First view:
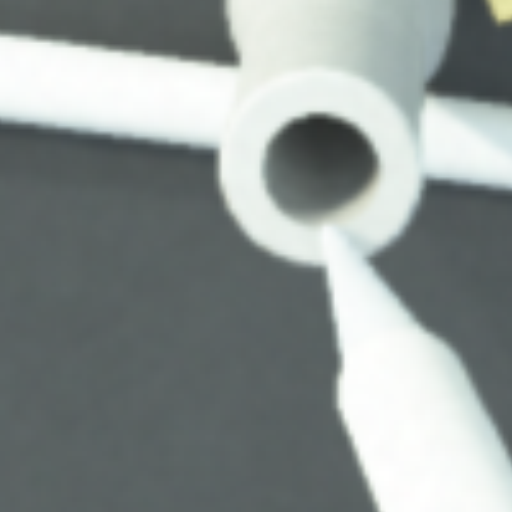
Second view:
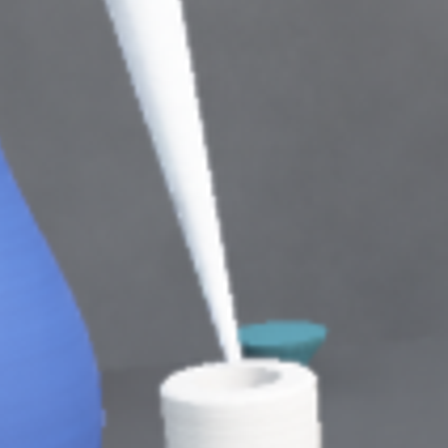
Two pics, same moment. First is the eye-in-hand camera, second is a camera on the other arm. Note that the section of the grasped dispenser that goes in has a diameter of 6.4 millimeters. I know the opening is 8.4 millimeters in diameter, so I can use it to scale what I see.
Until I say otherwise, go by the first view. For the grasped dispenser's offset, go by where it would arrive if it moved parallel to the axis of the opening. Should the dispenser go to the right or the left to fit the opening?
It should go to the left.
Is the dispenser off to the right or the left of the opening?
It's off to the right.
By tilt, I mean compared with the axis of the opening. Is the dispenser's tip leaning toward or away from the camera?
It's leaning away from the camera.
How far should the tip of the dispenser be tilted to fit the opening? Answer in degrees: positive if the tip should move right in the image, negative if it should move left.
+8°
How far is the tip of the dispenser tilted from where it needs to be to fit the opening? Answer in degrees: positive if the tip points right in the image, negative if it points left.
-8°
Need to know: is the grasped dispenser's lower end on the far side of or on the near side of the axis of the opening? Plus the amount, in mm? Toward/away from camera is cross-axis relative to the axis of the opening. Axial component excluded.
far side, 4 mm
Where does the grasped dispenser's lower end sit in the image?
[331, 232]
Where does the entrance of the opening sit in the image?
[321, 171]
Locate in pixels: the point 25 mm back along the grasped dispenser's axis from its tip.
[379, 338]
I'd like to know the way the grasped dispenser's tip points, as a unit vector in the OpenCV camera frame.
[-0.22, -0.44, 0.87]
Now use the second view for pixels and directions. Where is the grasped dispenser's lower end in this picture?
[233, 359]
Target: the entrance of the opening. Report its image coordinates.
[238, 378]
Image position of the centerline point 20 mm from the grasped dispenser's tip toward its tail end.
[180, 150]
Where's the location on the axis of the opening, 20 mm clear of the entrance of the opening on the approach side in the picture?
[219, 158]
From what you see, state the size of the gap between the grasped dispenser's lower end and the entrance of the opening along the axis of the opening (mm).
1 mm
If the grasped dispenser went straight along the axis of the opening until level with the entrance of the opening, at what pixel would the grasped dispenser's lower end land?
[234, 367]
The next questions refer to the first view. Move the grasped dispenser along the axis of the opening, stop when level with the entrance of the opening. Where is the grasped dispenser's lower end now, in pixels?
[331, 229]
